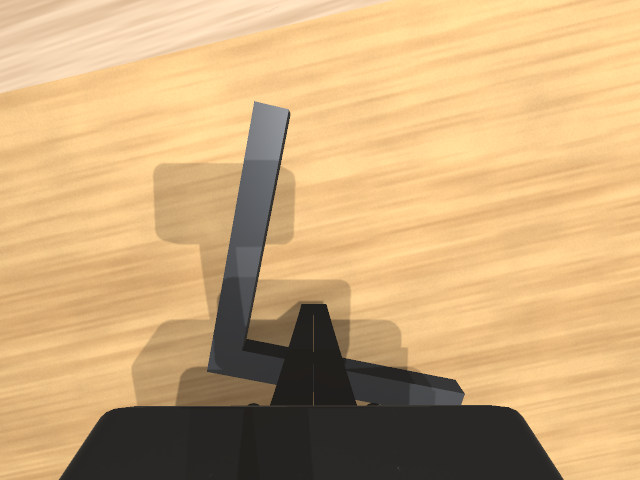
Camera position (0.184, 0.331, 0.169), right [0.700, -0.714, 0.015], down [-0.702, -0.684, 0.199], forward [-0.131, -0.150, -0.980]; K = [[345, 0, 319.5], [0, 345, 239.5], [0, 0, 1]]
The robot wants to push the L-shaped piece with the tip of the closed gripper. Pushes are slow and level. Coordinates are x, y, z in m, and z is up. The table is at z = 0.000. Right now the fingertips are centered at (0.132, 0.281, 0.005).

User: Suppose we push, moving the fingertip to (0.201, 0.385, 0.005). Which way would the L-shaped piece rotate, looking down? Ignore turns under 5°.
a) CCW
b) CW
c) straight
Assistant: a

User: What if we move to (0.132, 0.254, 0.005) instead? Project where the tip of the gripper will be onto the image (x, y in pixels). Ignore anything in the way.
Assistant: (350, 348)

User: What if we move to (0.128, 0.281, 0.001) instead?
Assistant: (308, 317)
